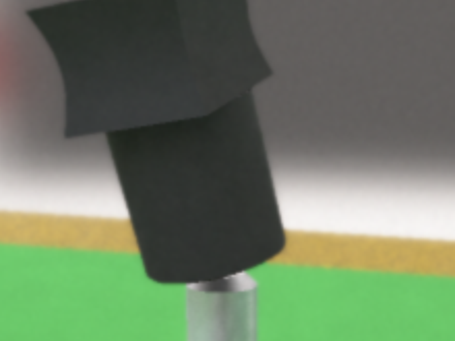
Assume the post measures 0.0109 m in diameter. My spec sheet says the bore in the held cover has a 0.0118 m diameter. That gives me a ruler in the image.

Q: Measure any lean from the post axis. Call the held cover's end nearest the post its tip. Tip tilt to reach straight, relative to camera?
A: 4° toward the camera.
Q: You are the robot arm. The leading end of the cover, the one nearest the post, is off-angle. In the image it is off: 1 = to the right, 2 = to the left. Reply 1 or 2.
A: 1
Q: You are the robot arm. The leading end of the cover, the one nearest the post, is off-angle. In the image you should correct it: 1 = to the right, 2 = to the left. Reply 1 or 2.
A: 2
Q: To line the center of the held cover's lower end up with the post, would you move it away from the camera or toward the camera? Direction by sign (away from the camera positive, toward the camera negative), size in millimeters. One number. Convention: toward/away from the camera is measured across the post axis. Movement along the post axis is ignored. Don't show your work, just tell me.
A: +10
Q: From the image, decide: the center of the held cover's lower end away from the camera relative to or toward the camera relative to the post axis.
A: toward
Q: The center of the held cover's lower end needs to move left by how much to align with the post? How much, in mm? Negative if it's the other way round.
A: -1
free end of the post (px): [221, 272]
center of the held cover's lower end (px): [217, 257]
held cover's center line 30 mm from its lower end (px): [161, 43]
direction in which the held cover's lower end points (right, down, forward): [0.19, 0.90, 0.38]
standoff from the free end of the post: 4 mm
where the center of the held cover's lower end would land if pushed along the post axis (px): [217, 287]
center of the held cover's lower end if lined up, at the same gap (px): [221, 244]
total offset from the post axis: 10 mm
